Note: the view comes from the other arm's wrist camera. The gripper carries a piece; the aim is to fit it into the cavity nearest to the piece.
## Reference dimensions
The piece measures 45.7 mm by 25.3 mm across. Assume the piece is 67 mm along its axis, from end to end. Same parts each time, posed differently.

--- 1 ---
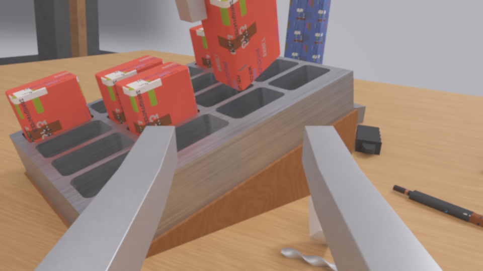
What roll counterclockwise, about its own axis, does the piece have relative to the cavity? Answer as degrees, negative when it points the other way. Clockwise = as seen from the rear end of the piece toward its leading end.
7
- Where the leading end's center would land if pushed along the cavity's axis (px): (253, 101)
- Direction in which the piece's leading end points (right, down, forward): [0.13, 0.64, 0.76]

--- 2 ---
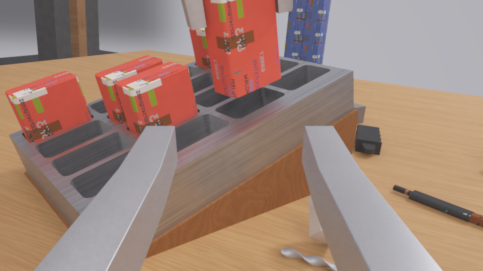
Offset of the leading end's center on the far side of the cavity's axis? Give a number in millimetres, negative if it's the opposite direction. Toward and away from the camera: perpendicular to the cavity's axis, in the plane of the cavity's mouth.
4
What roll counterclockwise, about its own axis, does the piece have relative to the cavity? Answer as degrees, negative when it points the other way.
0
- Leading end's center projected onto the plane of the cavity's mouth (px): (250, 99)
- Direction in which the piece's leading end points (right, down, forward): [0.12, 0.88, 0.47]

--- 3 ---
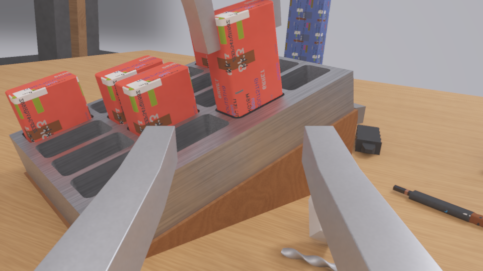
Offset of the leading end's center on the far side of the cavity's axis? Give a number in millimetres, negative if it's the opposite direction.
0
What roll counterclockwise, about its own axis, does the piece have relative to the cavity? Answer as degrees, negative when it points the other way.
0
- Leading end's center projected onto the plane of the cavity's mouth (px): (250, 101)
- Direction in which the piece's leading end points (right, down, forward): [0.14, 0.86, 0.48]

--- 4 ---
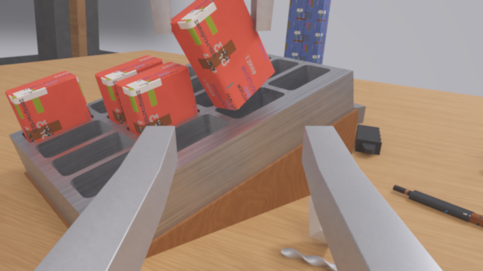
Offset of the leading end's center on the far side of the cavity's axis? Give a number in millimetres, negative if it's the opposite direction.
-2
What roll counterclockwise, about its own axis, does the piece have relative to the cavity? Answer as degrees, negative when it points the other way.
4
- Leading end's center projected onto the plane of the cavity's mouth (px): (247, 103)
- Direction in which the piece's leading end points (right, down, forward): [0.40, 0.74, 0.54]

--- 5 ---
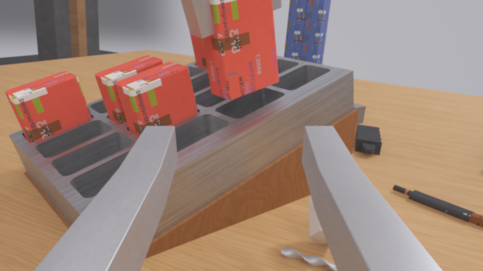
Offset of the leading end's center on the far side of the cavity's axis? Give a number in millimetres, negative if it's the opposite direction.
2
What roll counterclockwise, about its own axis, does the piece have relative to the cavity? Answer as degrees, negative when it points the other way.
-4
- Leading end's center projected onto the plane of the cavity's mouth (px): (247, 100)
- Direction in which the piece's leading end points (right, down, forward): [0.12, 0.89, 0.44]
